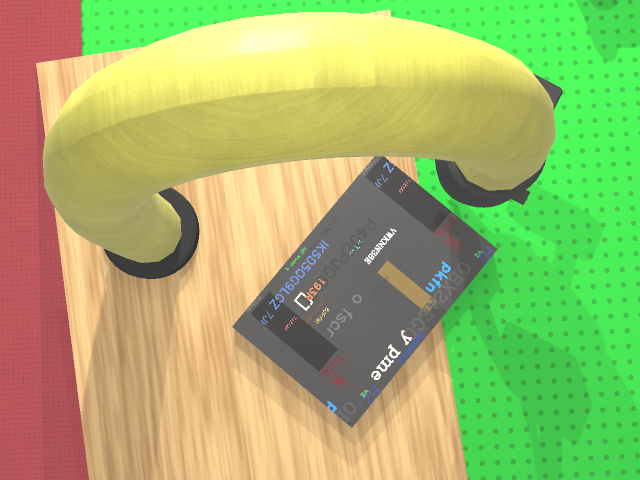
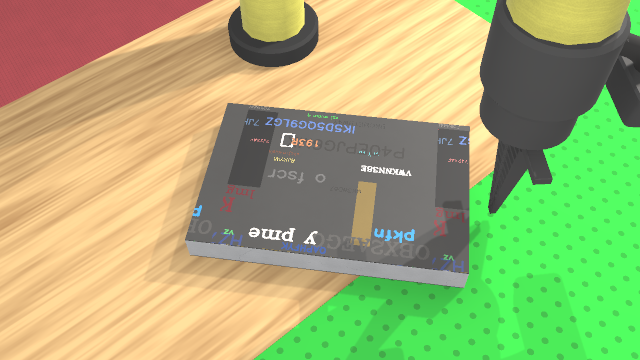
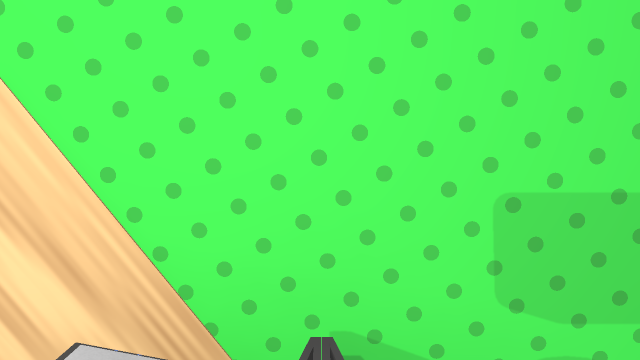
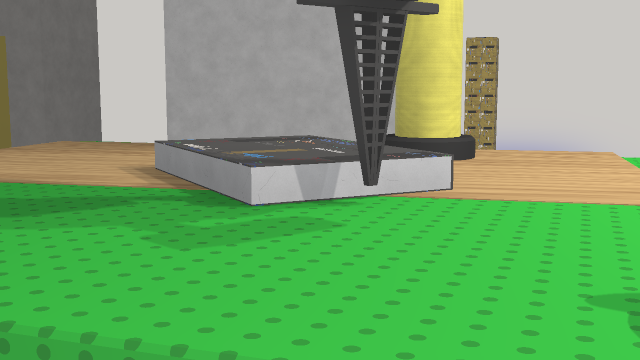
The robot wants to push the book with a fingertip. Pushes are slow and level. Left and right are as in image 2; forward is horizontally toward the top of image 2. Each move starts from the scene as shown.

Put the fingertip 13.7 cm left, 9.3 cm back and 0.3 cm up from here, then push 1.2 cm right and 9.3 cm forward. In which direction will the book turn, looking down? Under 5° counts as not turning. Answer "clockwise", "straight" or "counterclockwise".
straight

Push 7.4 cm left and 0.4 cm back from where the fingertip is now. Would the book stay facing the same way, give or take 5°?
No.

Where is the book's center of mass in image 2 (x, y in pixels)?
[336, 187]

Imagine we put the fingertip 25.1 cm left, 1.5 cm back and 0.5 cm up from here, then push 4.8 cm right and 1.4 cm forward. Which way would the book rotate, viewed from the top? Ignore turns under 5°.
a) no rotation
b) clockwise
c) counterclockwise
a

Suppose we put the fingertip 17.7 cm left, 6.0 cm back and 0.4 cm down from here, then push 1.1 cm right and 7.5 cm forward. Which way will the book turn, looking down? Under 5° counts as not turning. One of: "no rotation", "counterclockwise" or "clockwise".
clockwise

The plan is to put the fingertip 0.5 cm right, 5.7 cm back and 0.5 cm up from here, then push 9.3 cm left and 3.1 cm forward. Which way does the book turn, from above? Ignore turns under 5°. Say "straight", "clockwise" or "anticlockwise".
clockwise

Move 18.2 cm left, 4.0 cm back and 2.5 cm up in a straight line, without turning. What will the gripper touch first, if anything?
The book

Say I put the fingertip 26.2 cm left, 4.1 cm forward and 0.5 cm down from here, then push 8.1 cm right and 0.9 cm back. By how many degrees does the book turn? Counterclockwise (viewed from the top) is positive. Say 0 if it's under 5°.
0

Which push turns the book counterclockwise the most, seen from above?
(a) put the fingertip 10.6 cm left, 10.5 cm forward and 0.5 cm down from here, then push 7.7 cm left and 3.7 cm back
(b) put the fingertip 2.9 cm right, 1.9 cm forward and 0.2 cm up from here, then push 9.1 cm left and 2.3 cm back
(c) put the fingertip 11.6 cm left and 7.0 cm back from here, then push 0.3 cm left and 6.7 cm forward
(a)

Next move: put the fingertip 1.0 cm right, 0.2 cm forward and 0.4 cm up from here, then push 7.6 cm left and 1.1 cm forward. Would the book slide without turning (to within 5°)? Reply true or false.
true

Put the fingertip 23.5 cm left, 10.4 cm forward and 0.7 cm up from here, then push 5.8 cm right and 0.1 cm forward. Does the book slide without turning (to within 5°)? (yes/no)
no

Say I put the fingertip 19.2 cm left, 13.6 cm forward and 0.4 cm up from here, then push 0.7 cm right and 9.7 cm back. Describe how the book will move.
It slides, and turns counterclockwise by about 25° (seen from above).

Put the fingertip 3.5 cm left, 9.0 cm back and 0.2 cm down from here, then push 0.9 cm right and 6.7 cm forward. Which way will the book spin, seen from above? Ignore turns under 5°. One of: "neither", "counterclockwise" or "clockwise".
counterclockwise

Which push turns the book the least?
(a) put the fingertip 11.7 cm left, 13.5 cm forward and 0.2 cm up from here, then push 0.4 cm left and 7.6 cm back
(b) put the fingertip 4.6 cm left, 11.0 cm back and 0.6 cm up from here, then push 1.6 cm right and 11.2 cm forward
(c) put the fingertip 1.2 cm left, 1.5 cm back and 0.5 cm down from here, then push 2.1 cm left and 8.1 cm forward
(a)

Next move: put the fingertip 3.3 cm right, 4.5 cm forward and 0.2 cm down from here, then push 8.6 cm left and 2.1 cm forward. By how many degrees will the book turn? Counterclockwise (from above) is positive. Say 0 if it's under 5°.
12

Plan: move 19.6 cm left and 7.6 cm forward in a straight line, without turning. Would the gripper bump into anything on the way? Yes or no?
Yes

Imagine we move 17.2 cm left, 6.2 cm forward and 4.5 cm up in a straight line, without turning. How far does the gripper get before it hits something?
About 1.8 cm
